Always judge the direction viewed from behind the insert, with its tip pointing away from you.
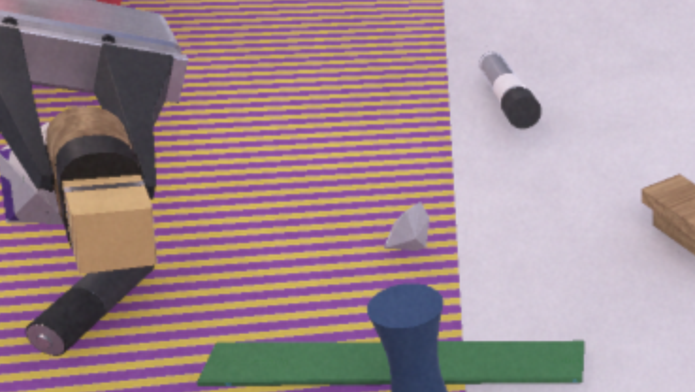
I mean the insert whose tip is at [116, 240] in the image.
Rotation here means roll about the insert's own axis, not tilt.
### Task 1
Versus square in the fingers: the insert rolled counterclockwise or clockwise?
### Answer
clockwise
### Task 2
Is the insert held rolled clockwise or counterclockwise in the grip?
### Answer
clockwise
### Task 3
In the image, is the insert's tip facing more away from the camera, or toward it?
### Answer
toward
